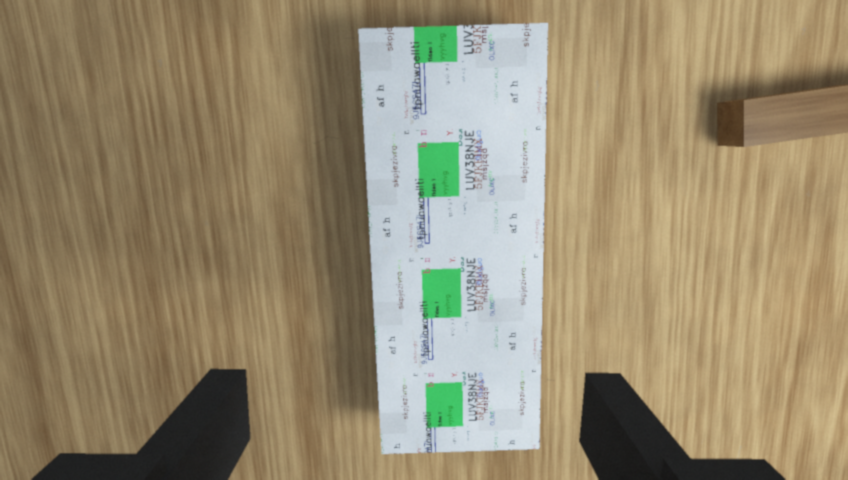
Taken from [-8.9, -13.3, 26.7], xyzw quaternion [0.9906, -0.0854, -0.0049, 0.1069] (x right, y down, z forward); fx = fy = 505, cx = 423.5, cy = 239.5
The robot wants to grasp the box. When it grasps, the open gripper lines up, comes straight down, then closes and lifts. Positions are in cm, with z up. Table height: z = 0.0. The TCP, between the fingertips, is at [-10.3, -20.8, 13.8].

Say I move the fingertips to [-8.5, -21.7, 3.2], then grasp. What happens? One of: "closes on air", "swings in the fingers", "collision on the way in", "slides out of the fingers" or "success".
success

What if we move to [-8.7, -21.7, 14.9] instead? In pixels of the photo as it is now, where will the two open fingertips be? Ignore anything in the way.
[302, 446] and [657, 449]

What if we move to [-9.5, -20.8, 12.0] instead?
[291, 369] and [588, 372]

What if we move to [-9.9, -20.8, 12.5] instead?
[275, 379] and [581, 383]

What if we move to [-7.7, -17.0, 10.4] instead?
[333, 235] and [617, 239]

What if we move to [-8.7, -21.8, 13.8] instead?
[314, 428] and [642, 430]

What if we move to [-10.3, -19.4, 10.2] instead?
[274, 313] and [544, 317]

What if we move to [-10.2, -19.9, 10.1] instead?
[279, 324] and [548, 327]
